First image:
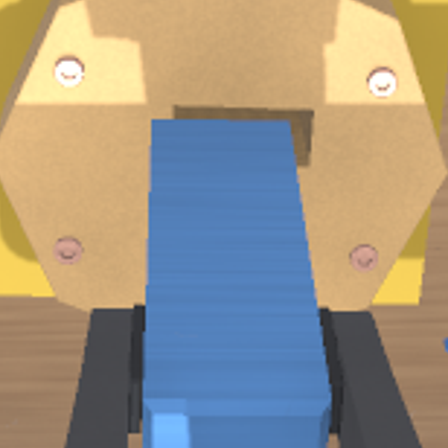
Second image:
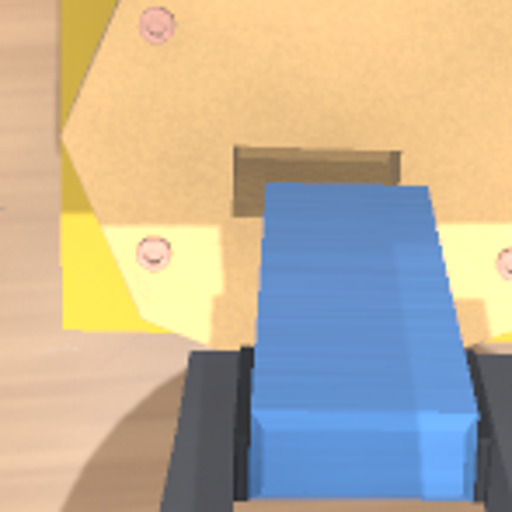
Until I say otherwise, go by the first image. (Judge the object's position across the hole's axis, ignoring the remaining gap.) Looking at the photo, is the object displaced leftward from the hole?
Yes

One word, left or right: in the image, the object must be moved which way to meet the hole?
right

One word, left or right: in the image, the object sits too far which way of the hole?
left

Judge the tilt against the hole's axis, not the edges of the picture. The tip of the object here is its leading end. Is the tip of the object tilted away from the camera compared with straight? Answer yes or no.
no

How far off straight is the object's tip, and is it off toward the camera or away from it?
3°, toward the camera

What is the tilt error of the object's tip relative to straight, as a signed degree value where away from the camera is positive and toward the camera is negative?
-3°

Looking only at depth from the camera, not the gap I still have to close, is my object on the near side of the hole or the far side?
It's on the near side.

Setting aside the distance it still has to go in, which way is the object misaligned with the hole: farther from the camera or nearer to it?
Nearer
